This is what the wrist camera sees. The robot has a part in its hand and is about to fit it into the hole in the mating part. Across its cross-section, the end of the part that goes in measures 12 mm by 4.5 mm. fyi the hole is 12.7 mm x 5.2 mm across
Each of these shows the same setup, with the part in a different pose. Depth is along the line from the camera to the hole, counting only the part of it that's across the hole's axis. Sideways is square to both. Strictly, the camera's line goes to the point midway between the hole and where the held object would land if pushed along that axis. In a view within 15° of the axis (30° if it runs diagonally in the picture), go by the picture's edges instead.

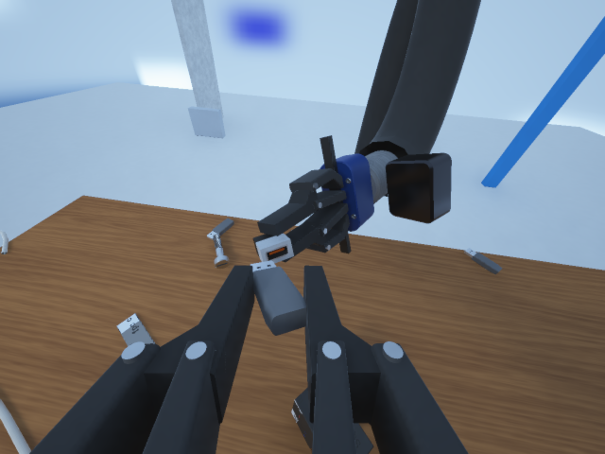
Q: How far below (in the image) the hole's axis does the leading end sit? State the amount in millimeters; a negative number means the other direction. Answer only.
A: 1
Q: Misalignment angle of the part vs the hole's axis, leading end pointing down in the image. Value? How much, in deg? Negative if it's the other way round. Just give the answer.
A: 0.0
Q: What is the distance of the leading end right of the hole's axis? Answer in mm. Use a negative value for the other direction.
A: -12
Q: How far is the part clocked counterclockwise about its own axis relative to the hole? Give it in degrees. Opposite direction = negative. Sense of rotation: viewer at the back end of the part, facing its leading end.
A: -11.3
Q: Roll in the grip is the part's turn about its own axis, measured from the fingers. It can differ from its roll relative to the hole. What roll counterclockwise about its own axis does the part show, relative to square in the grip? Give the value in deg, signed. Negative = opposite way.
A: 1.2
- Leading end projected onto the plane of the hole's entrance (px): (257, 258)
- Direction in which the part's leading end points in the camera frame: [-0.38, -0.21, 0.90]
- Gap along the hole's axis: 10 mm

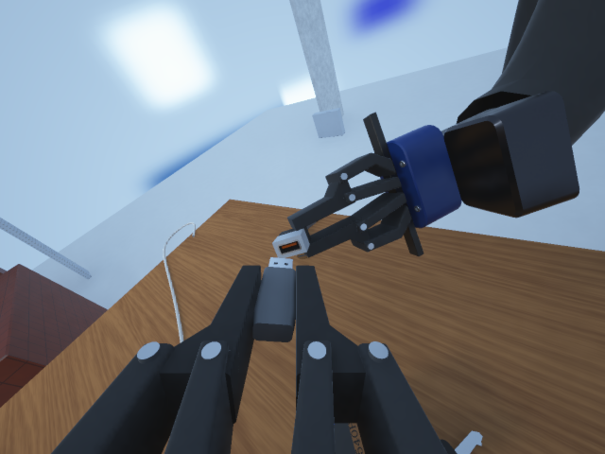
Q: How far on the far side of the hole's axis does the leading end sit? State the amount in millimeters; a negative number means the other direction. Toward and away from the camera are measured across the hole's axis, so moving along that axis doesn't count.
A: 2
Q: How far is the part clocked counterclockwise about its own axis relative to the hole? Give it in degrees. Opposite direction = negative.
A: -26.7
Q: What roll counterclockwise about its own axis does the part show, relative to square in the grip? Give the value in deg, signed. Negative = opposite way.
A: -4.9
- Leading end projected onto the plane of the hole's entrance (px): (288, 249)
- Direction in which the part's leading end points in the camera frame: [-0.01, -0.33, 0.94]
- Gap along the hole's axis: 17 mm

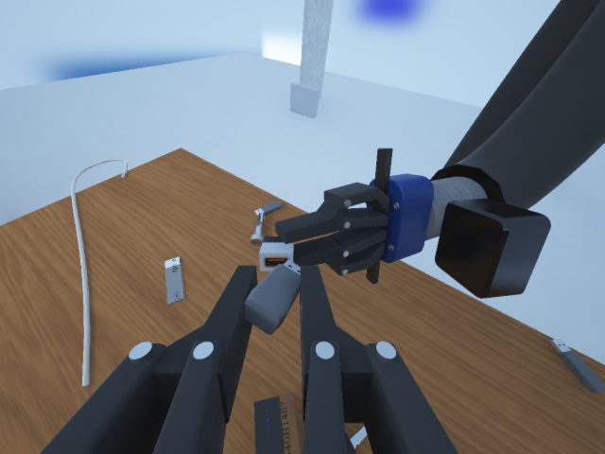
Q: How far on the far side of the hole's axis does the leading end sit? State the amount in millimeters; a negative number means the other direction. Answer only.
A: -1
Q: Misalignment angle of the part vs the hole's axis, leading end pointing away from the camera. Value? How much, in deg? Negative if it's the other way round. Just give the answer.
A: 10.4
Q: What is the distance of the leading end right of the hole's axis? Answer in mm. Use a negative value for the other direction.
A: 11
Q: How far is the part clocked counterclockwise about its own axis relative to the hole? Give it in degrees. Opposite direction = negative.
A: -25.1
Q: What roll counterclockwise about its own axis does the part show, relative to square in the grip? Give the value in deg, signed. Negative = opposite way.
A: -26.8
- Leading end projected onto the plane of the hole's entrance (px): (295, 261)
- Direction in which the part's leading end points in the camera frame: [0.26, -0.12, 0.96]
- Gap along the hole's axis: 7 mm

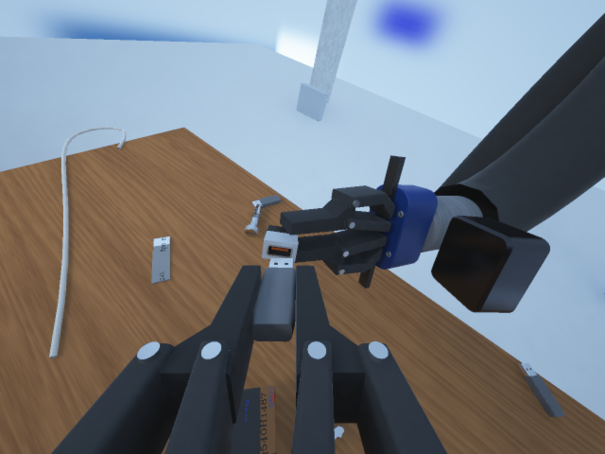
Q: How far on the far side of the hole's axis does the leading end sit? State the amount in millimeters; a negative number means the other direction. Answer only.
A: 2
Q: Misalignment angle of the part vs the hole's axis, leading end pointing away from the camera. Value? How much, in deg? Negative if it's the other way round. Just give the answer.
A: 0.0
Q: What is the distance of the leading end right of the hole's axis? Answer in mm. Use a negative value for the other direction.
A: 2
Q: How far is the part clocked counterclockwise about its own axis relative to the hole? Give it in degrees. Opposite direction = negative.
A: 8.6
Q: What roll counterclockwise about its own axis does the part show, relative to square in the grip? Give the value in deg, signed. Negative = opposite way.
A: 0.0
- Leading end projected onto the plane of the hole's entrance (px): (282, 255)
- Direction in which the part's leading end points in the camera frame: [0.00, -0.33, 0.95]
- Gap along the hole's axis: 6 mm

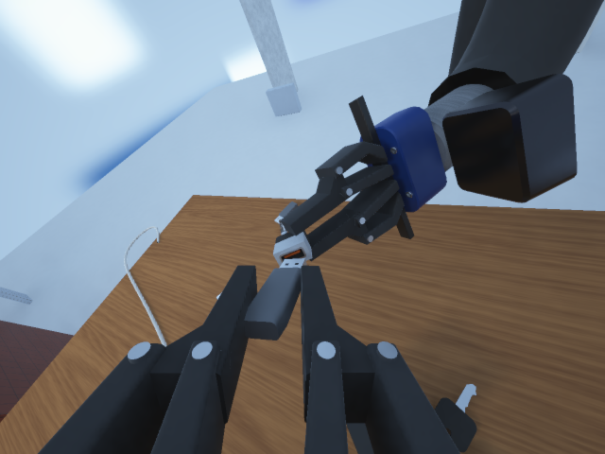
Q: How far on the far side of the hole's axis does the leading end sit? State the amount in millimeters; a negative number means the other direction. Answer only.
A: 0
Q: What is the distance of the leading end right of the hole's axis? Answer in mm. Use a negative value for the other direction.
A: 2
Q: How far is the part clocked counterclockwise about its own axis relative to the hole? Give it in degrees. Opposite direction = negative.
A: -13.1
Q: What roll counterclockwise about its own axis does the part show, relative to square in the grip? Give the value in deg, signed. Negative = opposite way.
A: 12.5
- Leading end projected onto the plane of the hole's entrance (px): (295, 257)
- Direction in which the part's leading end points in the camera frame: [0.26, -0.32, 0.91]
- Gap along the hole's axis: 5 mm

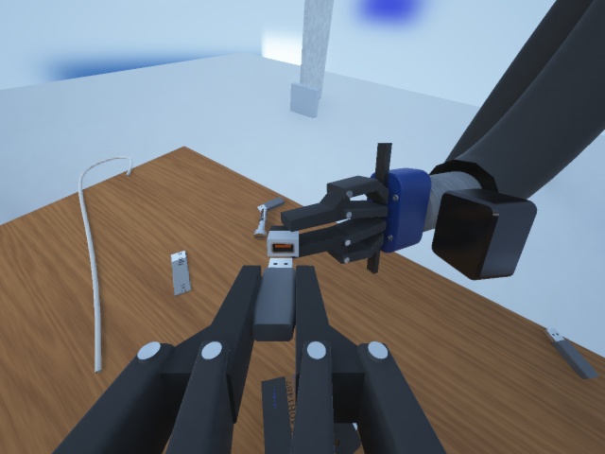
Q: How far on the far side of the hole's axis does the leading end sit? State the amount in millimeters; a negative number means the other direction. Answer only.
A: 0
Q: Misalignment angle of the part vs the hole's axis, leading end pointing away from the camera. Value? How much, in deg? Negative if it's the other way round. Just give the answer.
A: 0.0
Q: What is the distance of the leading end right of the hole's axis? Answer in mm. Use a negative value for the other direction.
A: 0
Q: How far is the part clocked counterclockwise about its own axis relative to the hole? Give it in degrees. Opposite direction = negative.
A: 0.0
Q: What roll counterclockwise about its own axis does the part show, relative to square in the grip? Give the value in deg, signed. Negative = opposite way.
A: 0.0
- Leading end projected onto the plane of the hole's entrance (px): (283, 248)
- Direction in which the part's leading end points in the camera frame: [-0.01, -0.33, 0.94]
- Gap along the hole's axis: 15 mm

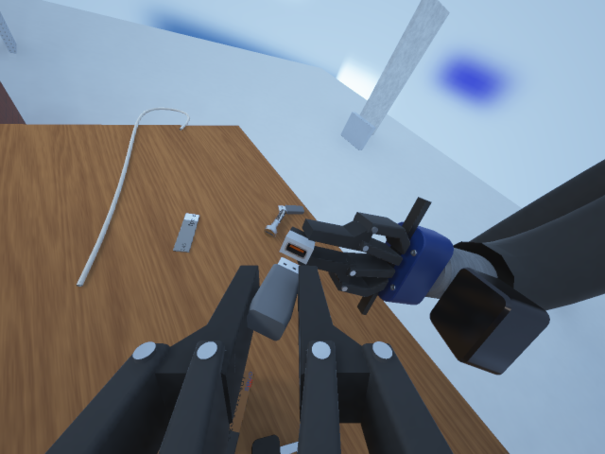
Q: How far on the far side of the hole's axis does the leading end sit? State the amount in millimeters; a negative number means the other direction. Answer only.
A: 0
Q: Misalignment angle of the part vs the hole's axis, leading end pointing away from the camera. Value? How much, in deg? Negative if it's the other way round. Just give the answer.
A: 0.4
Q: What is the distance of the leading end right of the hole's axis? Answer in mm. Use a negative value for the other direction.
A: 0
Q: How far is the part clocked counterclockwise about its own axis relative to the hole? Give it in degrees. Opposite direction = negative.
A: 0.0
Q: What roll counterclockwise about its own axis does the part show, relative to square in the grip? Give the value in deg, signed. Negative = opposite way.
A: -23.0
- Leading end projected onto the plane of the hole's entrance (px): (296, 250)
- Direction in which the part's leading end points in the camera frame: [0.15, -0.23, 0.96]
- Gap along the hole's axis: 20 mm

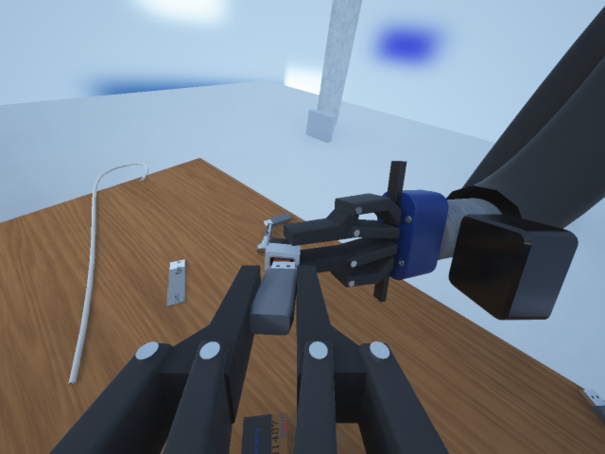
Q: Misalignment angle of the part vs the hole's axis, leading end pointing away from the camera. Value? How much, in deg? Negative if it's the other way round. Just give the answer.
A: 1.3
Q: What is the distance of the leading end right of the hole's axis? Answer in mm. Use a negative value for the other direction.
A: 2
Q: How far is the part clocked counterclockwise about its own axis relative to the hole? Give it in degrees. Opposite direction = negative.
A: 3.6
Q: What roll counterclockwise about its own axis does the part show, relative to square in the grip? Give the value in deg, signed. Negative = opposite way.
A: -0.3
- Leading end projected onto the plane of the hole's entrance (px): (285, 262)
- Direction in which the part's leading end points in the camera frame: [0.05, -0.21, 0.98]
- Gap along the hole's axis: 3 mm
